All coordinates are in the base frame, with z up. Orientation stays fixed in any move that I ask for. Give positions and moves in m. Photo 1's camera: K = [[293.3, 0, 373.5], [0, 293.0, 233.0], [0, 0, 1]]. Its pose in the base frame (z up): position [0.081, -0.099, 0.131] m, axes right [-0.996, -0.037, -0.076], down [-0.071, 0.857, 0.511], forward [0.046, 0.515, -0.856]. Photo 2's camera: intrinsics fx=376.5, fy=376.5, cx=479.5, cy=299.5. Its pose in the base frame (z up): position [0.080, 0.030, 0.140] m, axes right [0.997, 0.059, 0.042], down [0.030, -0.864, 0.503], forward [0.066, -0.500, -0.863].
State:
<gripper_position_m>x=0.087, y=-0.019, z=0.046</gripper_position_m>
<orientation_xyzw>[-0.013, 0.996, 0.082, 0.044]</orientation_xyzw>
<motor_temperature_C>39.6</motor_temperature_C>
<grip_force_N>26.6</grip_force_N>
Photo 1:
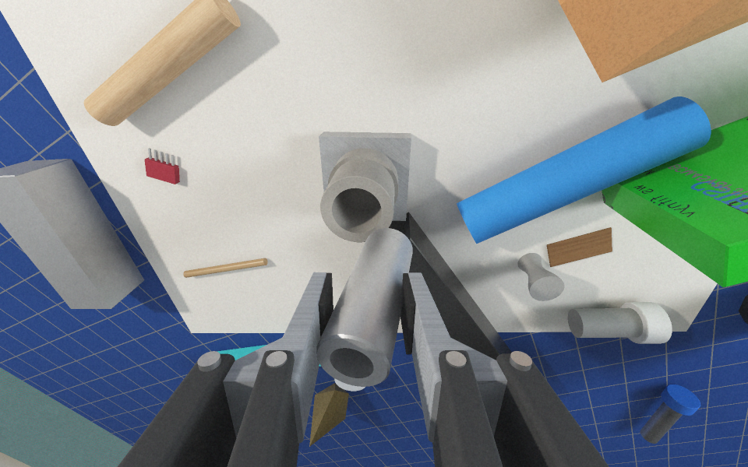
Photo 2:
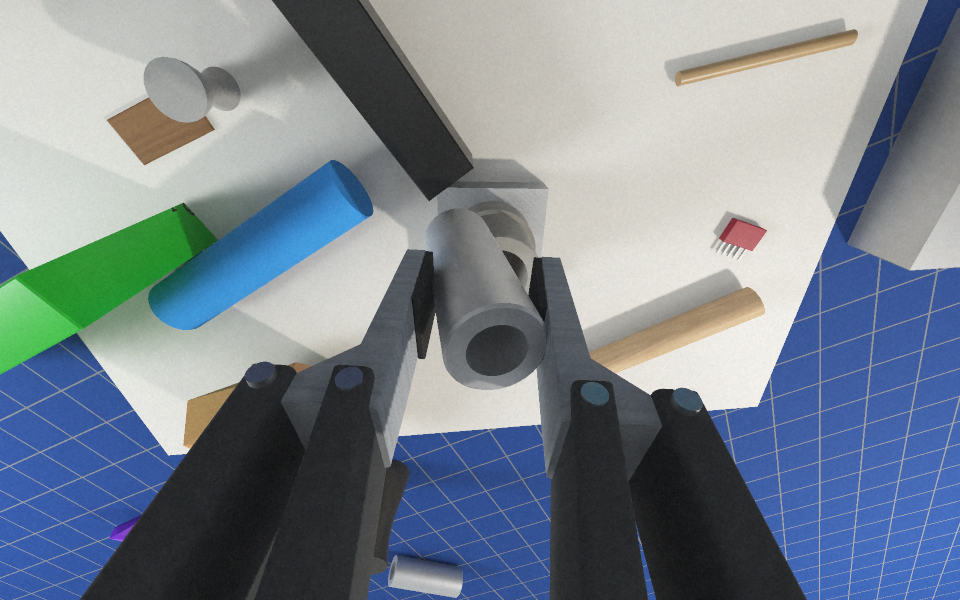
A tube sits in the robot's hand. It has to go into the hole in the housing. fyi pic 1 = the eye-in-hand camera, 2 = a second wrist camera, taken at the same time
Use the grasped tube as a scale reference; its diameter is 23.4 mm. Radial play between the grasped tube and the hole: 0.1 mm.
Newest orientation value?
[-0.013, 0.996, 0.082, 0.044]
